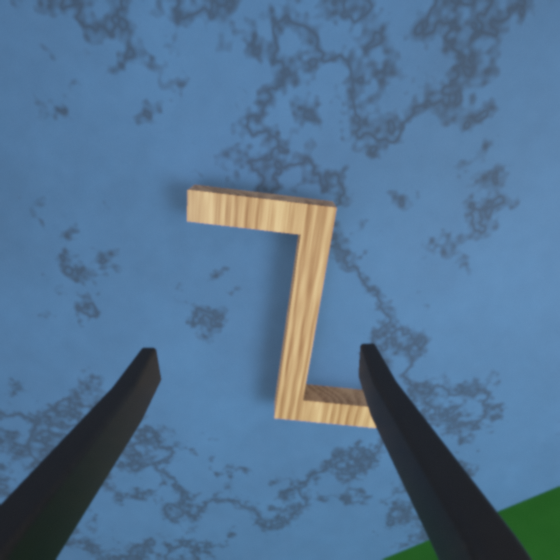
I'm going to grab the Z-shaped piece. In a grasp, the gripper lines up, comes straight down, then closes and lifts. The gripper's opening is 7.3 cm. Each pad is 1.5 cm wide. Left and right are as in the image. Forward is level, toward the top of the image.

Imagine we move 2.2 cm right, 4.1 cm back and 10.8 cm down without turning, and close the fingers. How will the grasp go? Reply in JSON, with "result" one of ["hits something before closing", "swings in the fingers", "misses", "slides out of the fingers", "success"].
{"result": "success"}

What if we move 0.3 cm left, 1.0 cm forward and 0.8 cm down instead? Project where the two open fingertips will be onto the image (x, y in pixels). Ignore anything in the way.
(154, 330) and (349, 326)

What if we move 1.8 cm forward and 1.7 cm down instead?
(166, 300) and (354, 297)
